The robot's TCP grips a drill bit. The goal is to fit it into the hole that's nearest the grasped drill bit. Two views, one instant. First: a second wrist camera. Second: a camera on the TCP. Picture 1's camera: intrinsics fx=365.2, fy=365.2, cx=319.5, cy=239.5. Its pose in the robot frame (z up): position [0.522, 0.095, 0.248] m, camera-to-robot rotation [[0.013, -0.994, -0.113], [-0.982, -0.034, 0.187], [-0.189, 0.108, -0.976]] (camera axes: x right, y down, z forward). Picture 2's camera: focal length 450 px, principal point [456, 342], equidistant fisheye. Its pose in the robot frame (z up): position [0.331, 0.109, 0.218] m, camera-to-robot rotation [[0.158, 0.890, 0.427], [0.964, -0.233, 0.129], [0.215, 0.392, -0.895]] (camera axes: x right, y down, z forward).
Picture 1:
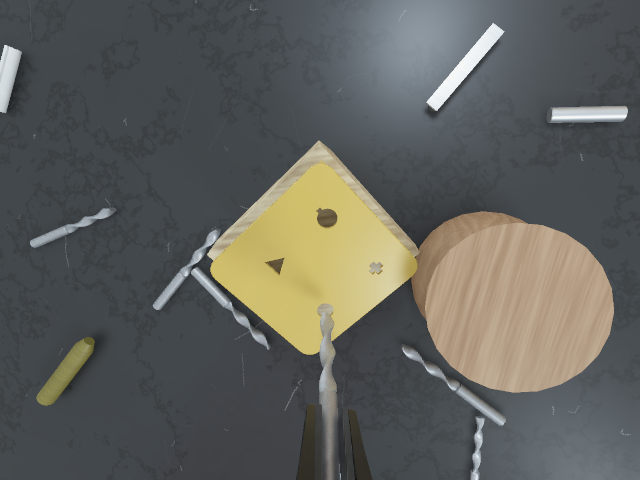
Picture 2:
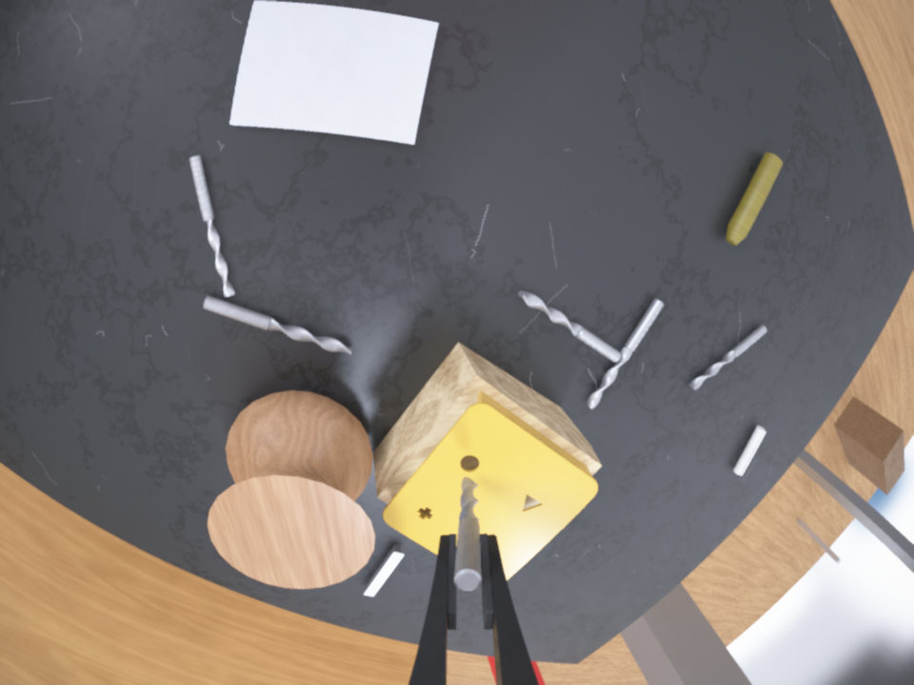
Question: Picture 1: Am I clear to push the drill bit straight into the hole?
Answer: Not yet. Swing the drill bit's back end 3.1° right and 10.2° towards the camera, pivoting on its leading end. Shift the drill bit 0.07 cm left and 0.33 cm away from the camera. Then slide it straight in.
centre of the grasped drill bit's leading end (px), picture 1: [327, 316]
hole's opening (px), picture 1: [325, 310]
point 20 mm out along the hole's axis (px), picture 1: [327, 332]
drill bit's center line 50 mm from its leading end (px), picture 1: [328, 407]
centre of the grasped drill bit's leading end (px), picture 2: [469, 482]
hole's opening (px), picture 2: [469, 463]
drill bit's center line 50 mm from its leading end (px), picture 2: [468, 532]
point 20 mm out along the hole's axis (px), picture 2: [469, 486]
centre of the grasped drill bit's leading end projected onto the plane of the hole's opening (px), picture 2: [470, 470]
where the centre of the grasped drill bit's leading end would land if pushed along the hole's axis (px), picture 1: [326, 305]
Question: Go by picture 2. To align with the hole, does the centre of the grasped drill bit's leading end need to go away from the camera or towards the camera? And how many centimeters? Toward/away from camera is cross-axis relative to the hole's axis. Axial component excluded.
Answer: towards, 0.33 cm
